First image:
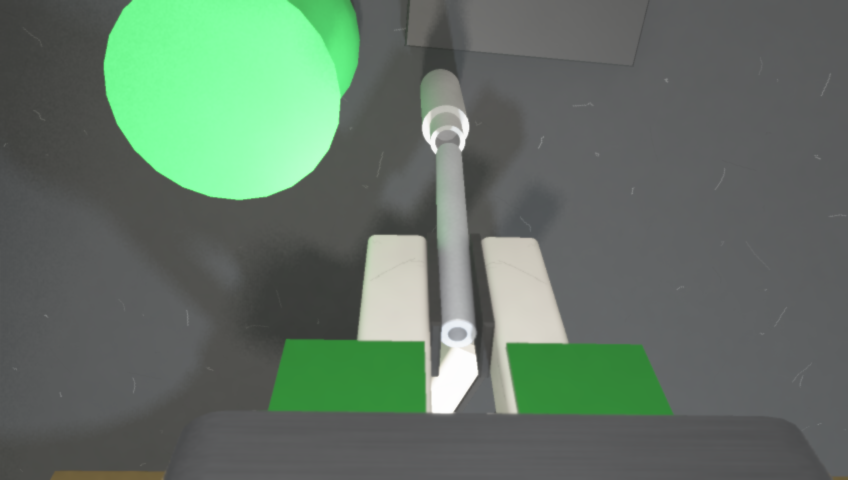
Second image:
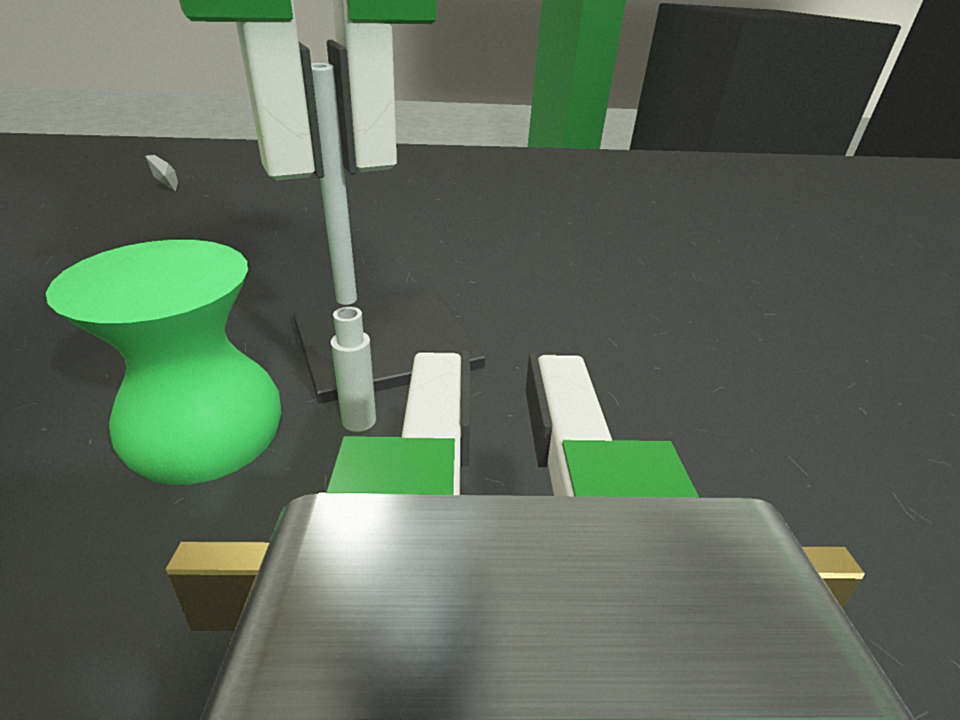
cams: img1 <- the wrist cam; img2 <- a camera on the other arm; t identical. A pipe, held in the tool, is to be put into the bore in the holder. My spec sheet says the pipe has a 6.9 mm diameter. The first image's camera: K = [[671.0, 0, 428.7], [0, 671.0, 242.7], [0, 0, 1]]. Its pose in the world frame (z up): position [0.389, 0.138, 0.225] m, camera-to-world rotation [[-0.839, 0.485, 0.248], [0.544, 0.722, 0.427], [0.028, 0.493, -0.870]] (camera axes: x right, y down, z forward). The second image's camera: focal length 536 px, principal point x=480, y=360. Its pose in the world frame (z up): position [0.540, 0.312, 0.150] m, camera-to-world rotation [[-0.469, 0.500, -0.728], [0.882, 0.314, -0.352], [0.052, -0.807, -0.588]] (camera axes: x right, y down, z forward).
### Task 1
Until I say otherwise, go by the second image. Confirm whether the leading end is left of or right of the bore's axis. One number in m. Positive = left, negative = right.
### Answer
-0.0002
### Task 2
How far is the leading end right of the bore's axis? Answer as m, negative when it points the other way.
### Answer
0.0002
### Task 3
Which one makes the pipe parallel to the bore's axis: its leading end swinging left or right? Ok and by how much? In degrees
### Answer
0°
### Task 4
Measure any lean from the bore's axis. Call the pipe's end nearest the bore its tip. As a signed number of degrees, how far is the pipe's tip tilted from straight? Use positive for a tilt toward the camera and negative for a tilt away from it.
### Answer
-5°
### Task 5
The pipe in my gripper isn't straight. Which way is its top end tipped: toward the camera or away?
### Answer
Toward the camera.
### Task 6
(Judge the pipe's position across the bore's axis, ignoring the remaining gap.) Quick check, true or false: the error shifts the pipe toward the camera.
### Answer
True
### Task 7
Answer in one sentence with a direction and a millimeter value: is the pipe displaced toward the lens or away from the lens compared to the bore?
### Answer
It is displaced 1.0 mm toward the lens.
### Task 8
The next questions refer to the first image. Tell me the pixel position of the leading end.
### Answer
x=448, y=154
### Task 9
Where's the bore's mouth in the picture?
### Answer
x=447, y=141
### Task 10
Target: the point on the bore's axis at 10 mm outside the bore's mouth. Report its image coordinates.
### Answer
x=449, y=155
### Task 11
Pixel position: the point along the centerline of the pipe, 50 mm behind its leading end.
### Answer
x=454, y=264
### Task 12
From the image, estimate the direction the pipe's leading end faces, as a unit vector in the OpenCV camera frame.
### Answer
[0.00, -0.56, 0.83]
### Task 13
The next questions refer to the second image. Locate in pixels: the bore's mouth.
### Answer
x=347, y=313
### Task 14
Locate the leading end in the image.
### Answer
x=346, y=298
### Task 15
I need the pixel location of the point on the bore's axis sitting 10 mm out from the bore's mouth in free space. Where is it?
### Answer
x=344, y=288
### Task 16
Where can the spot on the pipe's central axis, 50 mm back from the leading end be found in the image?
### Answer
x=329, y=151
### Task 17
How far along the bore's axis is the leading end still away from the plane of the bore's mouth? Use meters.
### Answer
0.0066 m
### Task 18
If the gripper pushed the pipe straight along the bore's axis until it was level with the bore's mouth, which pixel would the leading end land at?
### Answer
x=348, y=315
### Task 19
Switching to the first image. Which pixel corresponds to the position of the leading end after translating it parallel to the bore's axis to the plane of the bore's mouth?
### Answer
x=447, y=145
